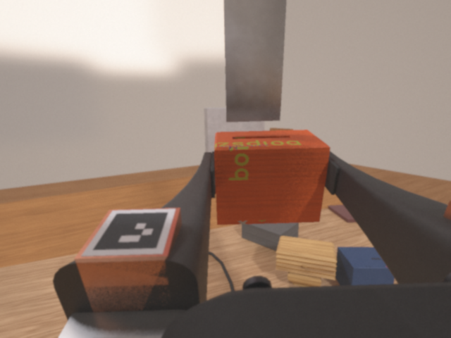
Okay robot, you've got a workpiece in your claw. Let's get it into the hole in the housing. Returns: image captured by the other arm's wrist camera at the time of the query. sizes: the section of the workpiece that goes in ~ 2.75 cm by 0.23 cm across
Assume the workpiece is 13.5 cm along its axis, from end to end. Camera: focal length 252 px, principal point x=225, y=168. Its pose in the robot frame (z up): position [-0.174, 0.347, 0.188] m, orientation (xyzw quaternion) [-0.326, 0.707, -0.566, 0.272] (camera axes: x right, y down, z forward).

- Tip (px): x=253, y=121
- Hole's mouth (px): x=261, y=137
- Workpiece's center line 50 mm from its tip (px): x=254, y=8
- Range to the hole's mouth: 12.9 cm
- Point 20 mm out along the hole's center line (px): x=262, y=96
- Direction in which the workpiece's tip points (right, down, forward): [0.02, 0.94, 0.35]
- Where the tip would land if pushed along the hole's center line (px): x=252, y=134
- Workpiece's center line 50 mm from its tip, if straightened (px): x=255, y=7
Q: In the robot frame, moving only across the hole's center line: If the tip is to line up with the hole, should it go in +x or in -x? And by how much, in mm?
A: -x, 6.2 mm
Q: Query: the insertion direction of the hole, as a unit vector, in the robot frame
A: [0.13, -0.12, -0.98]
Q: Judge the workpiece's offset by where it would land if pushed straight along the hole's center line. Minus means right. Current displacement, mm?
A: 4.3 mm
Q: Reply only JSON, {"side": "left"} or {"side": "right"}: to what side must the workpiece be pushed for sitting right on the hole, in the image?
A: {"side": "right"}
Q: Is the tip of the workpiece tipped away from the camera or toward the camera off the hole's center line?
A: Toward
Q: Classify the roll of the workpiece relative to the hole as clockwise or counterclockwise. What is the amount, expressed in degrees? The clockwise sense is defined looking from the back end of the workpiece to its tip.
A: Counterclockwise, 1 degree
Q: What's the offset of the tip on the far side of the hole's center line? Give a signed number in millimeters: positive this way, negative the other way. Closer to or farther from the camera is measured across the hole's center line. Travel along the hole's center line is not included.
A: 4.5
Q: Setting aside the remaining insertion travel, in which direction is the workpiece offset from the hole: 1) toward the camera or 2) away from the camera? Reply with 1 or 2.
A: 2
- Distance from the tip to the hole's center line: 6.2 mm
